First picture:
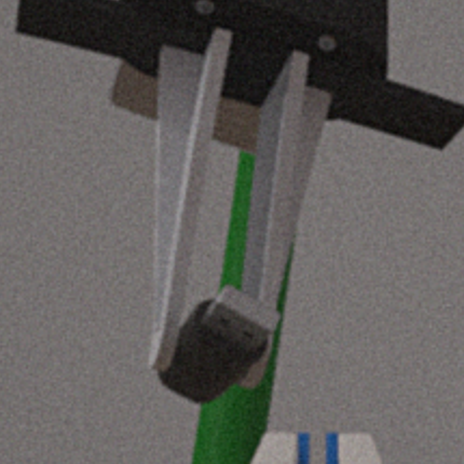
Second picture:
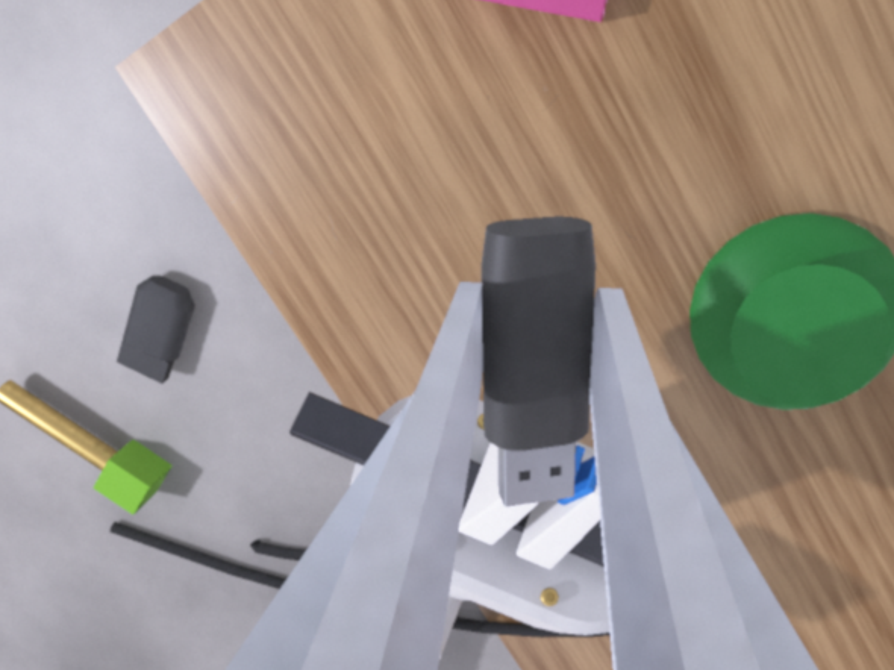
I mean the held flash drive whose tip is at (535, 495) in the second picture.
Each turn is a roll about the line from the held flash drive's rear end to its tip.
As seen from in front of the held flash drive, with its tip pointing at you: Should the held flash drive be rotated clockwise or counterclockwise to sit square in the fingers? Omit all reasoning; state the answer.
counterclockwise
